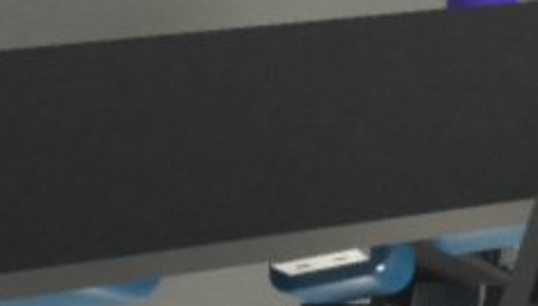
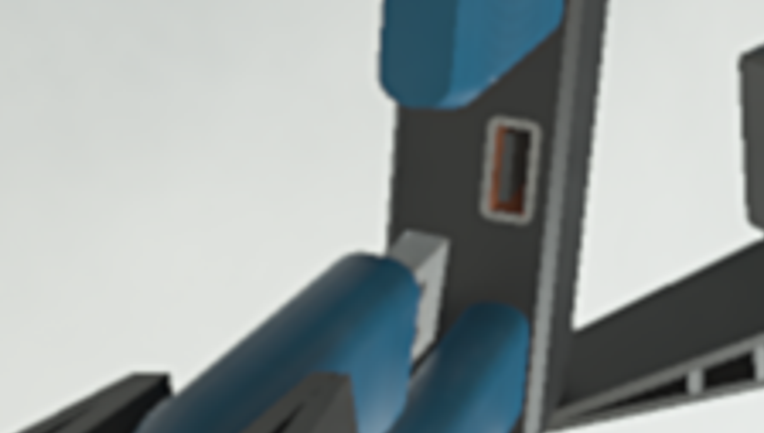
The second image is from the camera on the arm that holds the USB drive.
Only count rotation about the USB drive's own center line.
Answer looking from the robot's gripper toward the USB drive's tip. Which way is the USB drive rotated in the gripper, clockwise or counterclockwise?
Clockwise

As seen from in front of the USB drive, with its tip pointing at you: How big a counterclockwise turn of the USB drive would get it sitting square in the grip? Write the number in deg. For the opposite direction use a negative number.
-13

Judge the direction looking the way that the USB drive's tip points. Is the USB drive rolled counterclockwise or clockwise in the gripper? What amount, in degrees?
Clockwise, 13°

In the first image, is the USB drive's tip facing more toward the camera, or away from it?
Toward

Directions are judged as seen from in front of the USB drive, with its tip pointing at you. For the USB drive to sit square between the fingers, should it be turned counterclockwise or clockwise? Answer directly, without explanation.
Clockwise
